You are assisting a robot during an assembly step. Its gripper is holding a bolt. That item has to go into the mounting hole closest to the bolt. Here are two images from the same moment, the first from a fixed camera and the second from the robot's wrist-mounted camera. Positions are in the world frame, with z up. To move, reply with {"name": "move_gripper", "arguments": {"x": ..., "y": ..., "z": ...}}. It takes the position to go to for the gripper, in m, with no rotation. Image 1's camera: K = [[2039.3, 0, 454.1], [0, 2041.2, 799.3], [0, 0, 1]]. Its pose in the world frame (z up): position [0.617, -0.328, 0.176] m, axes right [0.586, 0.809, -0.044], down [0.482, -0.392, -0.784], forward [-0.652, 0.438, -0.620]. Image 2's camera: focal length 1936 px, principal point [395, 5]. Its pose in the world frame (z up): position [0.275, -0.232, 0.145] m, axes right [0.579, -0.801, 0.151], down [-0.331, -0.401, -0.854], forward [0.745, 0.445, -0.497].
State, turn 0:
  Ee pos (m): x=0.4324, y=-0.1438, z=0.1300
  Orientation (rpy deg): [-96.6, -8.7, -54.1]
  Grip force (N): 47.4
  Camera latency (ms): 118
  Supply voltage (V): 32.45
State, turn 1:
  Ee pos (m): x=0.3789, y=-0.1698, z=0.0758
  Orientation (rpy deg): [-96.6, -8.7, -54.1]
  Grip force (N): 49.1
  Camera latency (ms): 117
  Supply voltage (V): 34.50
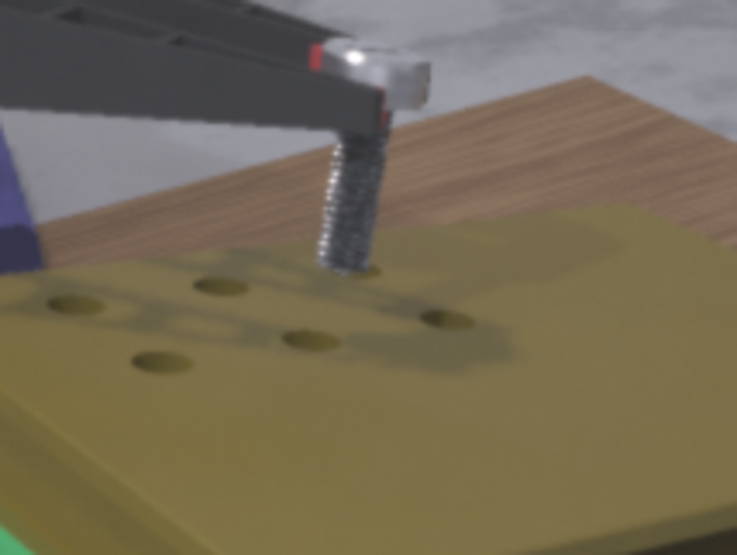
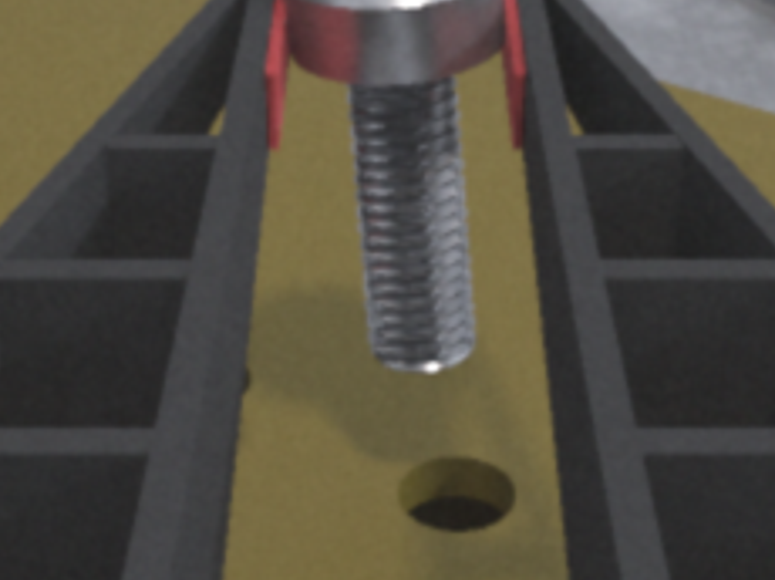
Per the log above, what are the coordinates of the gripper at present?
x=0.3789, y=-0.1698, z=0.0758
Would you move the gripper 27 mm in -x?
{"name": "move_gripper", "arguments": {"x": 0.3519, "y": -0.1698, "z": 0.0758}}
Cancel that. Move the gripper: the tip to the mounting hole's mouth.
{"name": "move_gripper", "arguments": {"x": 0.3779, "y": -0.1756, "z": 0.0657}}
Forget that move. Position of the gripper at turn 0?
x=0.4324, y=-0.1438, z=0.1300
